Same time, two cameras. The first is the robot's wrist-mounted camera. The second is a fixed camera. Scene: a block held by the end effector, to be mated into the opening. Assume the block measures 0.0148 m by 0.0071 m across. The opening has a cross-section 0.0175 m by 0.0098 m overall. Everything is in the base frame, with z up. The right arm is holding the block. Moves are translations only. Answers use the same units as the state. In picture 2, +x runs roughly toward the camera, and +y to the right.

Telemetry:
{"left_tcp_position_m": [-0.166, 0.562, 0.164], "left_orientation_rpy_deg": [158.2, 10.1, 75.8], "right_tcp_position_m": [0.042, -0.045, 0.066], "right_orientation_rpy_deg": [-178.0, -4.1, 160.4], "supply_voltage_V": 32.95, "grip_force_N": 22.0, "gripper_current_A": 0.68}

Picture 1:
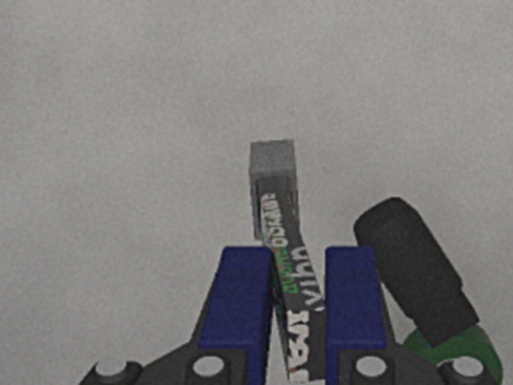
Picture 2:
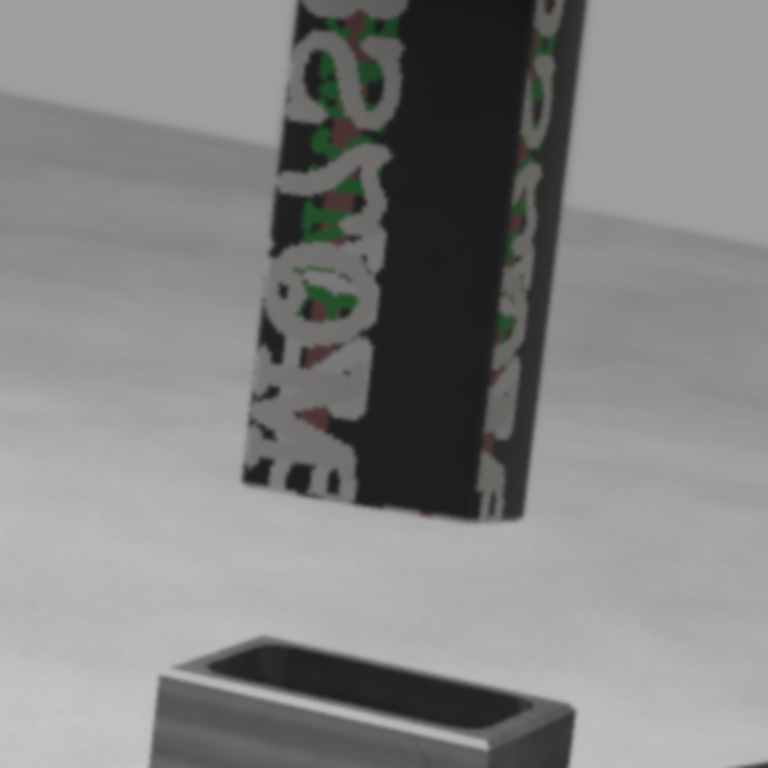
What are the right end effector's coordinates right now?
[0.042, -0.045, 0.066]
